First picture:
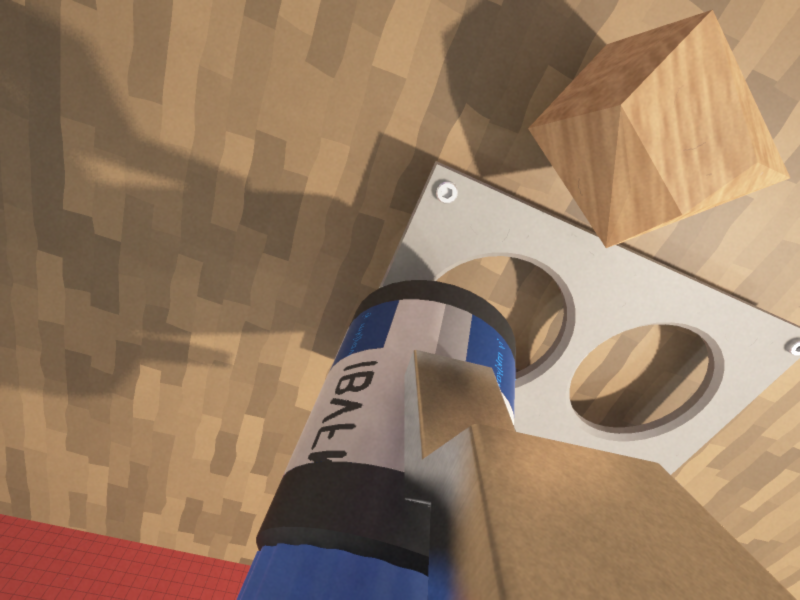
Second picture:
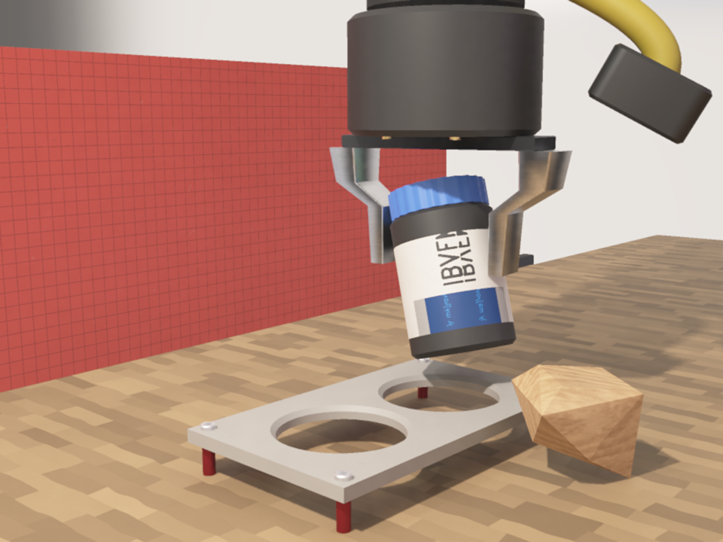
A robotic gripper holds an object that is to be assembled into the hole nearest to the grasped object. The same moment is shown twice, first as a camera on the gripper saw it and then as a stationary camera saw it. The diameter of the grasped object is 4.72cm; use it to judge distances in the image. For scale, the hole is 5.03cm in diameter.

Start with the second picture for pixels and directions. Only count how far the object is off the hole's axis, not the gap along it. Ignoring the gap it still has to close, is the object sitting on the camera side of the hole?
No

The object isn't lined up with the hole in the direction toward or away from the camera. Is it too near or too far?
Too far

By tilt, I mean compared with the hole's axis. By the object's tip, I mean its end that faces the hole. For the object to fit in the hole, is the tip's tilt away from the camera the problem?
No

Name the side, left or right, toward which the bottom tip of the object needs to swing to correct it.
left

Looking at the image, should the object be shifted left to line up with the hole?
Yes

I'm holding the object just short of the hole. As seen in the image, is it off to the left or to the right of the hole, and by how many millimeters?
To the right, 10.1 mm

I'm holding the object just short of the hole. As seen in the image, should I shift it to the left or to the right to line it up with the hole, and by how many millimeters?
To the left, 10.1 mm
